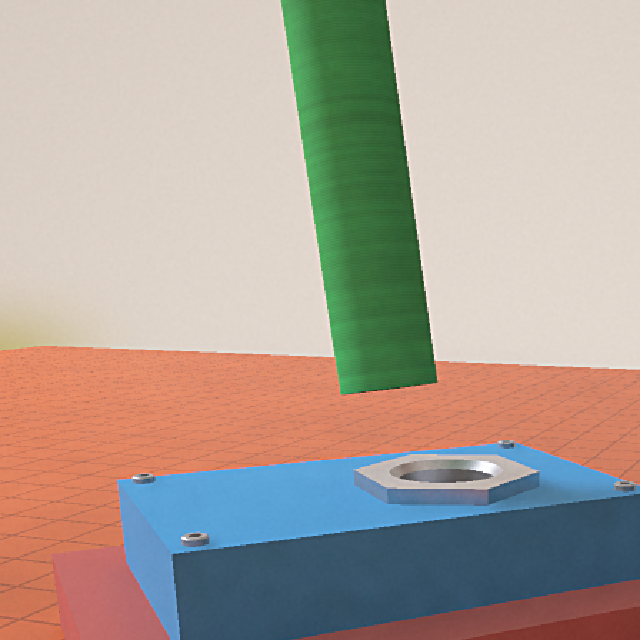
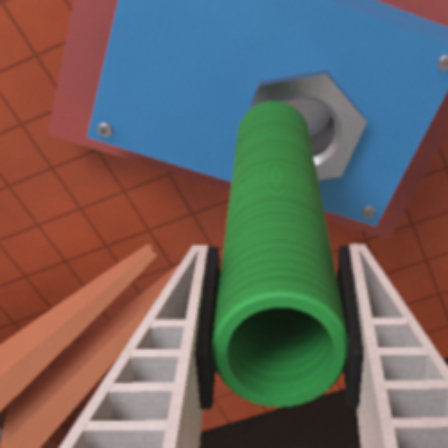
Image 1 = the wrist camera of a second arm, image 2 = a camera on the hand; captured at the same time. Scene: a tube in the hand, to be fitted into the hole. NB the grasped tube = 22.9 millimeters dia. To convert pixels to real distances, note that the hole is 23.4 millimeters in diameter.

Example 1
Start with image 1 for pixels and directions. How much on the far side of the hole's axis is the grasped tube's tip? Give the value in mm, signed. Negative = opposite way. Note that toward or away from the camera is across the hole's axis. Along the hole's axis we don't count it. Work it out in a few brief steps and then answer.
Image 1: tip at (389, 388), hole at (446, 470)
Image 2: tip at (273, 136), hole at (301, 132)
Let g be the gap along the axis, d the offset away from image 1's camera, and s the offset to the right in image 1
s ≈ -13.0 mm
In image 1 it looks 19.3 mm out along the axis: 0.98 g + 0.21 d + 0.01 s = 19.3
In image 2 it looks -9.1 mm across the axis (right is positive): 0.73 d + 0.69 s = -9.1
Solving: g = 19.9 mm, d = -0.2 mm
=> -0.2
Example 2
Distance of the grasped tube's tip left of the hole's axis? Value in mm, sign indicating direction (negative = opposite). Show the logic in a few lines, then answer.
Tip at (389, 388), hole at (446, 470)
Gap along the axis ≈ 19.8 mm
Pushed straight in, it lands at (392, 471)
Its miss has a component of 54.1 px left
Scale that way ≈ 4.17 px/mm
Offset = 54.1 / 4.17 = 13.0 mm
=> 13.0
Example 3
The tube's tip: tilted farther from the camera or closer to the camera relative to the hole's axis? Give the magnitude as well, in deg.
8 deg closer
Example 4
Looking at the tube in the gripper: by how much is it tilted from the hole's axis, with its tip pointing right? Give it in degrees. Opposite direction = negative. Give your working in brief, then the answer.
Tip at (389, 388)
50 mm back along its center line: (357, 168)
If it were straight, that would be at (381, 162)
The difference has a component of 25.4 px left
At about 4.49 px/mm, that's 25.4 / 4.49 = 5.7 mm
Its back end leans asin(5.7 / 50) = 7° that way, so its tip points right
=> 7
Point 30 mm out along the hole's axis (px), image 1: (443, 344)
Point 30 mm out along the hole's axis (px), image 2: (304, 176)
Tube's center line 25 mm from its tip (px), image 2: (274, 162)
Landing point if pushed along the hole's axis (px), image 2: (273, 109)
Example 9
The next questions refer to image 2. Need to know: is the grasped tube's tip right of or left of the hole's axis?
Left
